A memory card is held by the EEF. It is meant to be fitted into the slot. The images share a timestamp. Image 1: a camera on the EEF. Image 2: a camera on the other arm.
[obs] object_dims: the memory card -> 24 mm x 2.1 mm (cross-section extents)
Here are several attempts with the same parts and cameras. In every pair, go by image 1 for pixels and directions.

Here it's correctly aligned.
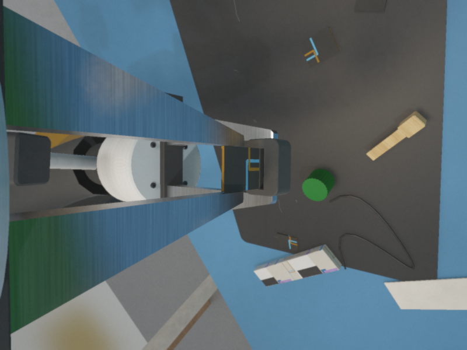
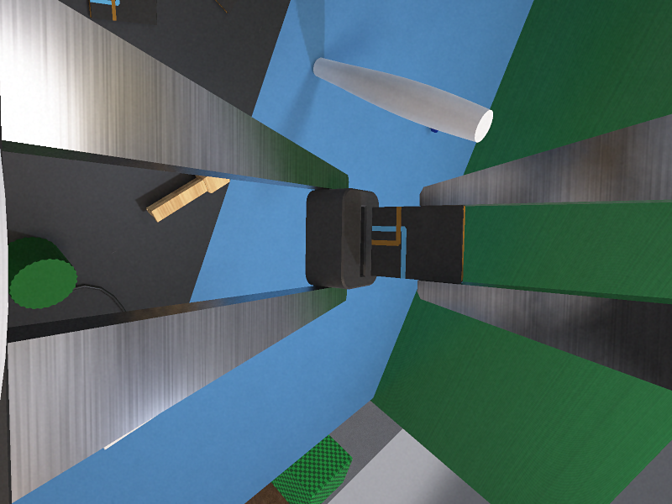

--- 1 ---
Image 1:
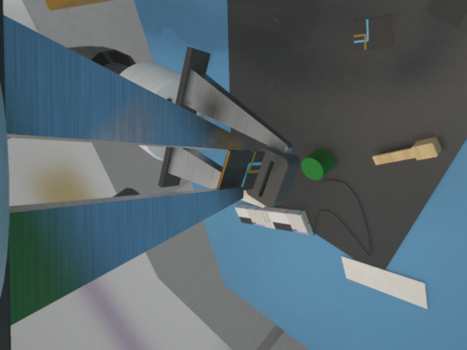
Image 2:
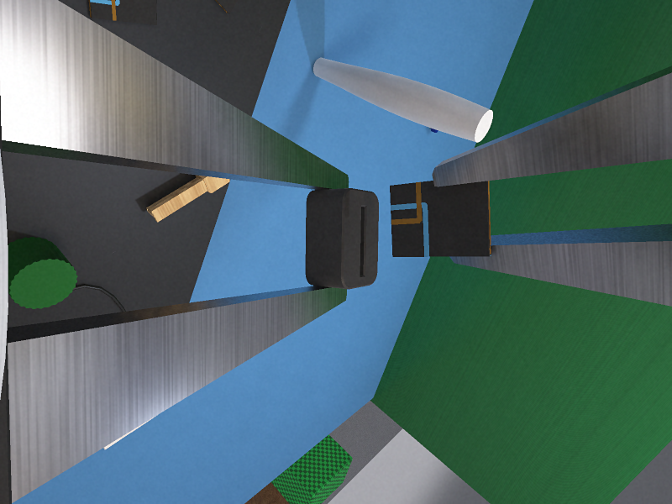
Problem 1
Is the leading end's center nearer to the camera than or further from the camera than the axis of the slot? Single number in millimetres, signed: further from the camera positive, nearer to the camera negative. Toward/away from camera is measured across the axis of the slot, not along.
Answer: -3.4

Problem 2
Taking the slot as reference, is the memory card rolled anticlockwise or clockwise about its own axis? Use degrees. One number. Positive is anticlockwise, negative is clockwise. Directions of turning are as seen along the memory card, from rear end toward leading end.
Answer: 2
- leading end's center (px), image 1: (257, 170)

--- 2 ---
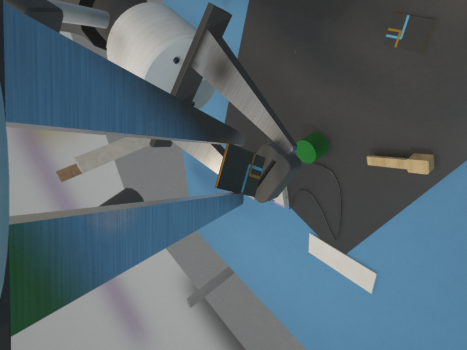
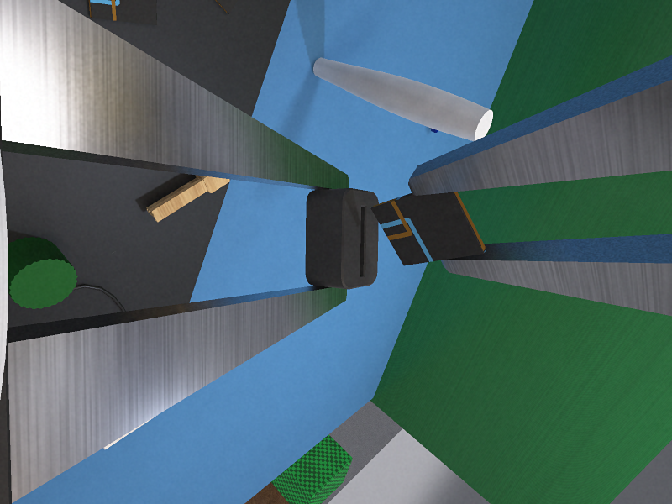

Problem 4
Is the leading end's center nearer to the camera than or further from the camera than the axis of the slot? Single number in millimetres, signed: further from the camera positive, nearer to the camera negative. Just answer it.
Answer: -2.6

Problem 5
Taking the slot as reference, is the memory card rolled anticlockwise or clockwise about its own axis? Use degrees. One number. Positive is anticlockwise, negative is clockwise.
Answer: 31
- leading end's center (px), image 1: (259, 177)

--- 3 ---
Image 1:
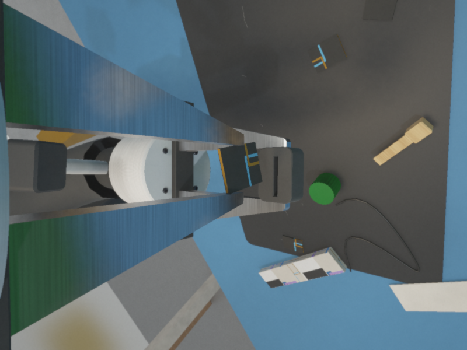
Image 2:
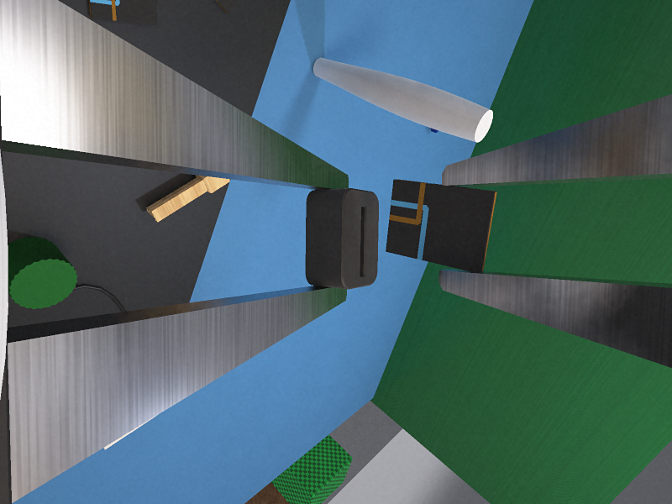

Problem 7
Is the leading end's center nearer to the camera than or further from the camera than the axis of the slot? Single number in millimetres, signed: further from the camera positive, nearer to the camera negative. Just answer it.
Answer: 4.2

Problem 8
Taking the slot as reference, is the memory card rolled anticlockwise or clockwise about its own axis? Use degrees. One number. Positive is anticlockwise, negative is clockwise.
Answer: 7
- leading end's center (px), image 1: (257, 162)
